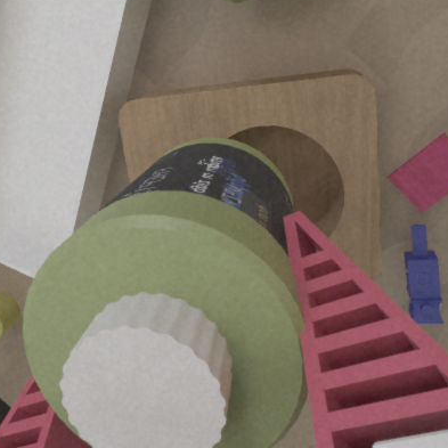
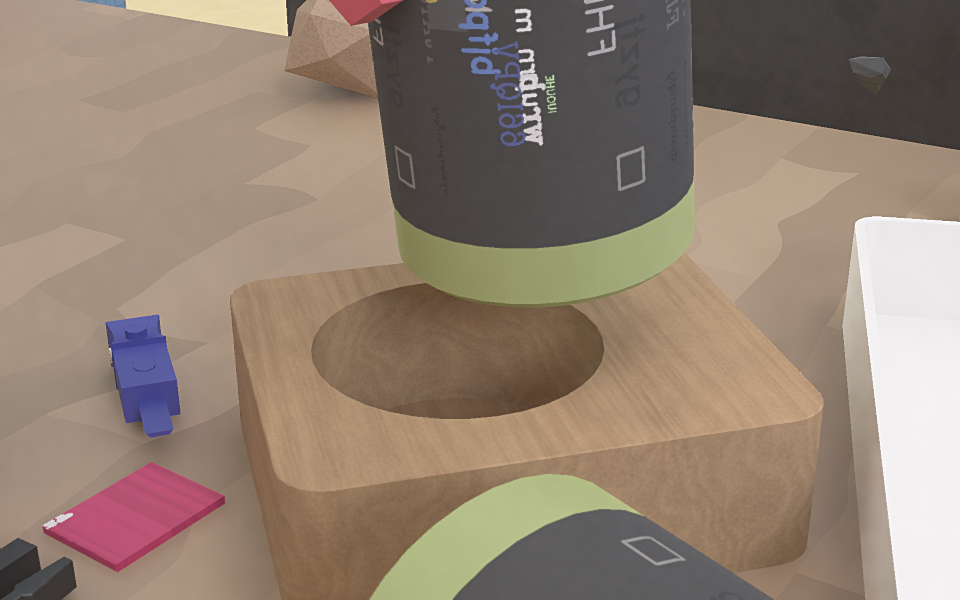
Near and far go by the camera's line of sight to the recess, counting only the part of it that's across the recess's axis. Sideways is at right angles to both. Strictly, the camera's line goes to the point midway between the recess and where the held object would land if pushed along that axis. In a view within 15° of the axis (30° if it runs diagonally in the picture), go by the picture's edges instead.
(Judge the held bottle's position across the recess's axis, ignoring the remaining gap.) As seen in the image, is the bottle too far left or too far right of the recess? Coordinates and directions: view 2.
Too far right
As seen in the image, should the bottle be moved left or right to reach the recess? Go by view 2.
Left
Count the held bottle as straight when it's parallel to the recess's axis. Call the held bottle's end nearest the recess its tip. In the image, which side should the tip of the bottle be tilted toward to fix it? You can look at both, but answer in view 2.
Left
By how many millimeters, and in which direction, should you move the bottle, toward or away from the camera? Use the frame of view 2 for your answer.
3.3 mm toward the camera
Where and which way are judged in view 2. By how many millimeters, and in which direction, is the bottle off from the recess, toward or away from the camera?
3.3 mm away from the camera
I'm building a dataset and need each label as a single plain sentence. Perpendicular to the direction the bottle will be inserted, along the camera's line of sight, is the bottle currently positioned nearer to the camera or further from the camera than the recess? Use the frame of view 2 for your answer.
It is positioned further from the camera.
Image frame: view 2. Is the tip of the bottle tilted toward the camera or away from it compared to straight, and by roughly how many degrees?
Away from the camera, 3.3°
